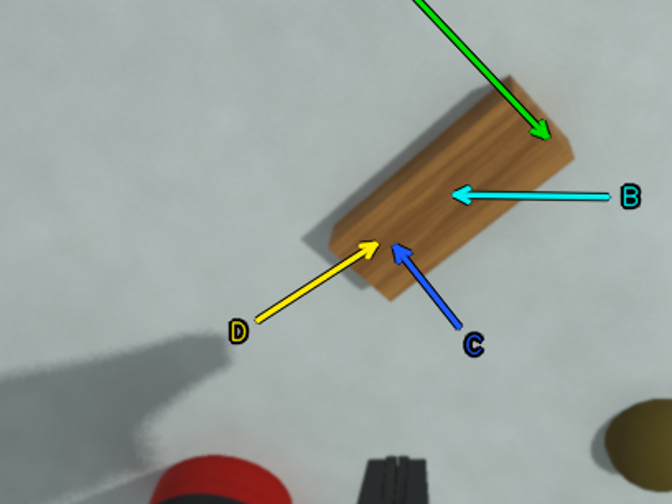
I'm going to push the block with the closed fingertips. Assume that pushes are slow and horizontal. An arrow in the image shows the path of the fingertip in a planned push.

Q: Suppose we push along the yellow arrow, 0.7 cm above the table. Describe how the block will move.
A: It slides along with almost no turn.
